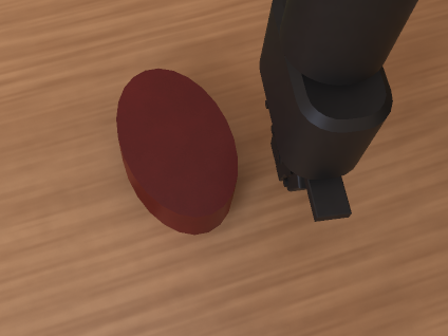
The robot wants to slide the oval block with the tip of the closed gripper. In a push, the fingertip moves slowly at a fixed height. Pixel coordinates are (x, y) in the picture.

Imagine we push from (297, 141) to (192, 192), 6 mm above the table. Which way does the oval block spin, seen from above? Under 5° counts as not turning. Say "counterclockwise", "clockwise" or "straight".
clockwise

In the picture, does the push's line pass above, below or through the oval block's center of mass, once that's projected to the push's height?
Below it

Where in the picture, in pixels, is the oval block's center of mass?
(176, 149)

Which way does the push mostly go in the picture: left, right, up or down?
left
